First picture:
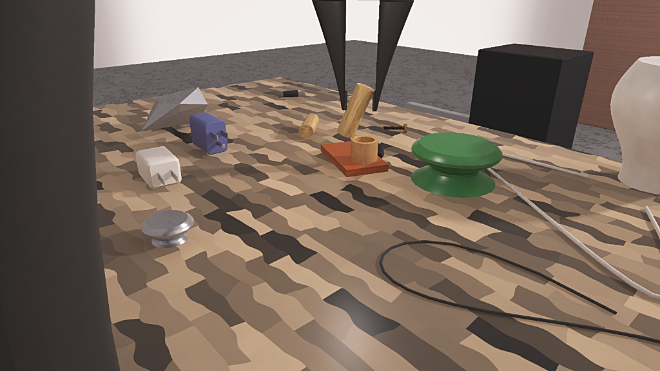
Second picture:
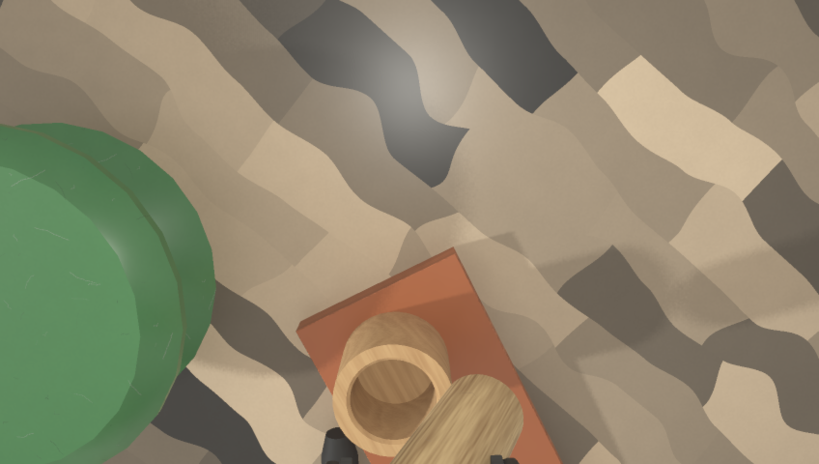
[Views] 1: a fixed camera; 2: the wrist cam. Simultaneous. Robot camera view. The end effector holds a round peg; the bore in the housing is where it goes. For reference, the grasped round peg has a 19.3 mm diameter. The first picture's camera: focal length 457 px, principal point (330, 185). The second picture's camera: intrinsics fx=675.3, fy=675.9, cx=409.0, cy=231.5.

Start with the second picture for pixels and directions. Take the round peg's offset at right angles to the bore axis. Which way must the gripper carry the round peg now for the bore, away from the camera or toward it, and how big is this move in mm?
Toward the camera, 2 mm.

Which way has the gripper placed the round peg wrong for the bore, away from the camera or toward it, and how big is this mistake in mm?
Away from the camera, 2 mm.

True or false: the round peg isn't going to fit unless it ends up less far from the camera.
True

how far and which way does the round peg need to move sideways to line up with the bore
21 mm left

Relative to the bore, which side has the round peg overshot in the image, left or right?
Right

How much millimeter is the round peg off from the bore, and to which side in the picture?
21 mm to the right

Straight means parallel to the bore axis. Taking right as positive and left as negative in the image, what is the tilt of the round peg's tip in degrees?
22°
